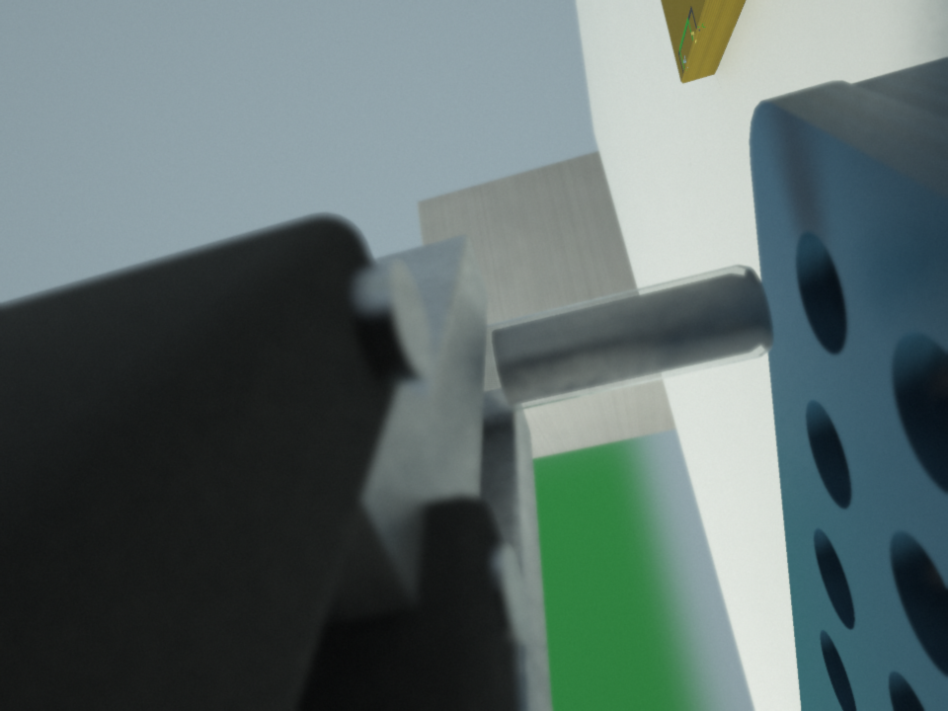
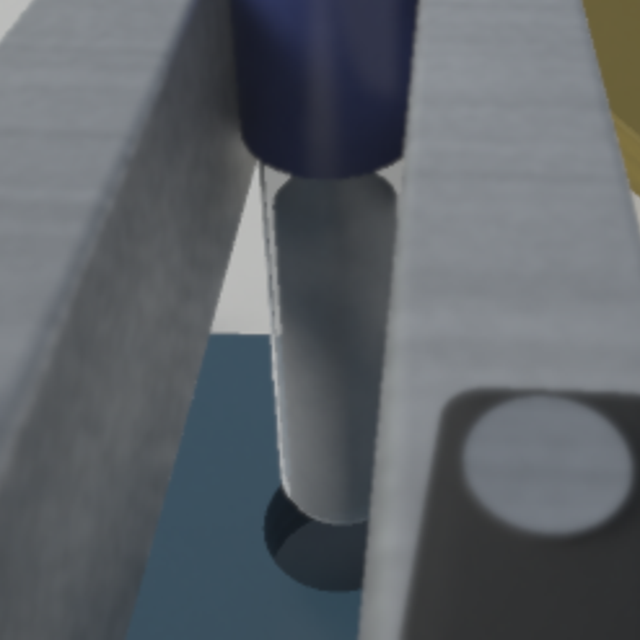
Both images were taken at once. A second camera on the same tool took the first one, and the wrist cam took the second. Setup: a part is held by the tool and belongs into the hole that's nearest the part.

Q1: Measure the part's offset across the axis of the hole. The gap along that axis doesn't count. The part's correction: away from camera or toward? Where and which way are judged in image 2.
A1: Away from the camera.
